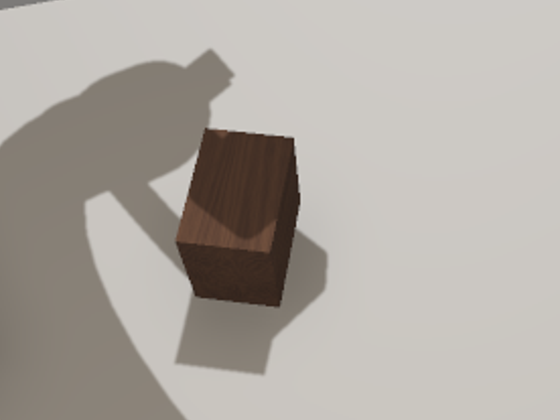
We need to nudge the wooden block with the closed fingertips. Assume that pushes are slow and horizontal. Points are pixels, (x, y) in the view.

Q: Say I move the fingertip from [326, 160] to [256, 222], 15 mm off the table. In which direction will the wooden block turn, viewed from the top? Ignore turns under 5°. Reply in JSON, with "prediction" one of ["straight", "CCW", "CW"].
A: {"prediction": "straight"}
